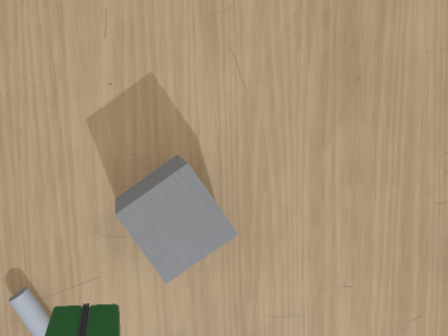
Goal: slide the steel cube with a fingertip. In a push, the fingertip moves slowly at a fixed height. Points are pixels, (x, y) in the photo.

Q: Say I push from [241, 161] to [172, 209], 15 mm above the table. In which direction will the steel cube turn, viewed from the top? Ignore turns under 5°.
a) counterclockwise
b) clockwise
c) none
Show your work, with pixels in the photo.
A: In the photo, it goes mostly left.
The center of mass is at [172, 214].
The push's line passes through the center of mass.
Pushing left, through the center of mass, slides it with almost no turn.
Answer: c
